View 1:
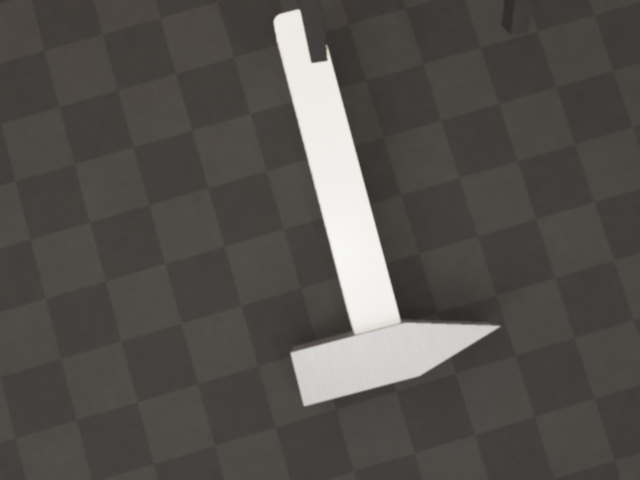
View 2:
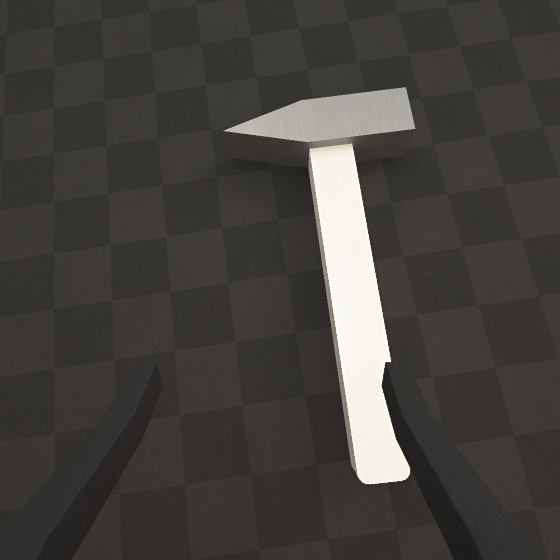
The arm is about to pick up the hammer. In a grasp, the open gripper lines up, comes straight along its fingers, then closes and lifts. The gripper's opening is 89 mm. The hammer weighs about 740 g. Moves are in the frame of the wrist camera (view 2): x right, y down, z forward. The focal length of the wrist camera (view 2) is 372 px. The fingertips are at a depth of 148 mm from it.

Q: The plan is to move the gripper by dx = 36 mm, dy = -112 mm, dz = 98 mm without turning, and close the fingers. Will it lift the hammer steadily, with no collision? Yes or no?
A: Yes

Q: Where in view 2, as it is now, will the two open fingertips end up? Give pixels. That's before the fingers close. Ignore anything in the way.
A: [261, 169] and [396, 165]

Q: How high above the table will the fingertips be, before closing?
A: 11 mm

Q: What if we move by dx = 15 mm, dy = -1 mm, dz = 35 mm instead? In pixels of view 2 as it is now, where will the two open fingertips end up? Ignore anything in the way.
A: [213, 354] and [395, 353]

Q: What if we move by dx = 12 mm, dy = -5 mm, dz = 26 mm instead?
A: [202, 350] and [393, 348]

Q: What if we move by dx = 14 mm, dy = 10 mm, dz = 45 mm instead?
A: [213, 371] and [386, 371]

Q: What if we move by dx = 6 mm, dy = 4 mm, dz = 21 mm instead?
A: [187, 372] and [383, 371]

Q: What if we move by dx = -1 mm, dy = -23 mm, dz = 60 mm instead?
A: [192, 307] and [351, 305]

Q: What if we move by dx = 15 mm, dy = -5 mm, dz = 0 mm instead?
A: [197, 362] and [421, 361]

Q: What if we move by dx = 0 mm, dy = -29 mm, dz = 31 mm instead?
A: [180, 299] and [365, 297]
